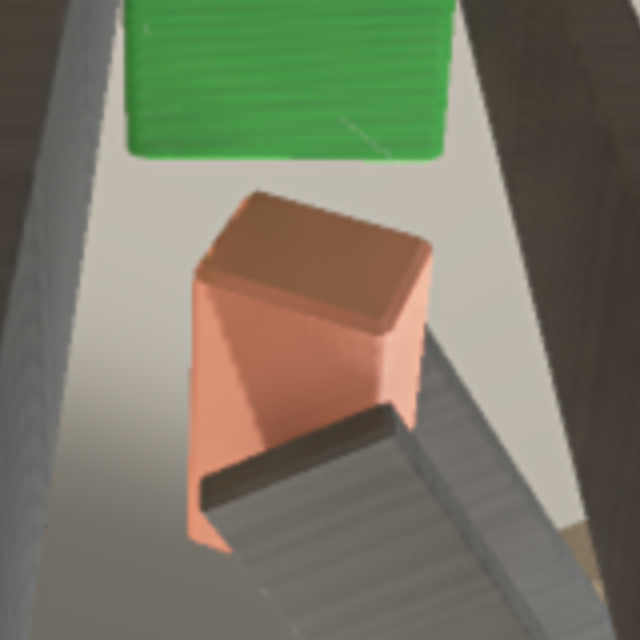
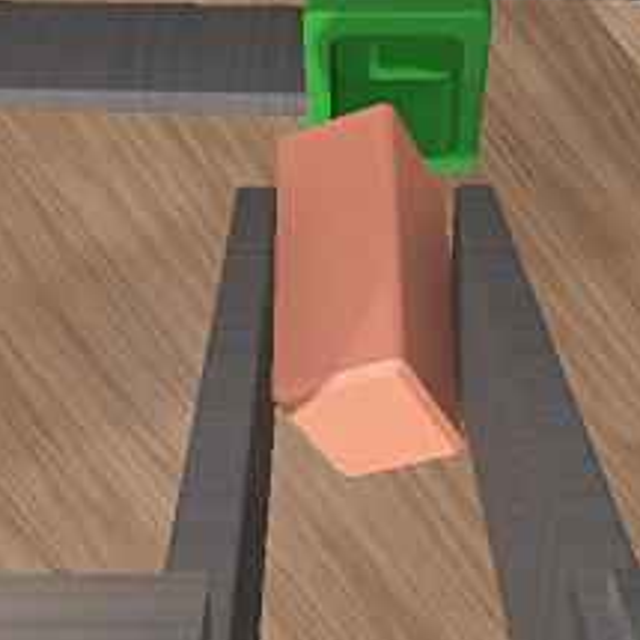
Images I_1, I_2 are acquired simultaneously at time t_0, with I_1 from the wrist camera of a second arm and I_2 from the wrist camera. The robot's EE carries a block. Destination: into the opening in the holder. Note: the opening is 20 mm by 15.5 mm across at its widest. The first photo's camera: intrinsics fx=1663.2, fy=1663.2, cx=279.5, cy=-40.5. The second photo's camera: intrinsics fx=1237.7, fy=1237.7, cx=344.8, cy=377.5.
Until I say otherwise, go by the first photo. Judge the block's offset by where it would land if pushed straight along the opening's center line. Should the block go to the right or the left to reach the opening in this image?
The left
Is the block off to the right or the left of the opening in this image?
The right
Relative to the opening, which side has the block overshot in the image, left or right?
Right
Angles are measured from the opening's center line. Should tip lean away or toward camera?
away
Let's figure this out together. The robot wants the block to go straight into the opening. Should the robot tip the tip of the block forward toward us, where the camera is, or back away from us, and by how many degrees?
Back away from us, 2 degrees.
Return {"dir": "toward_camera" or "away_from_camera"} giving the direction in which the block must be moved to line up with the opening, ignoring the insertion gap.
{"dir": "away_from_camera"}
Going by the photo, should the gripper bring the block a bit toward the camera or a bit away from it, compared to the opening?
A bit away from the camera, 3.4 mm.
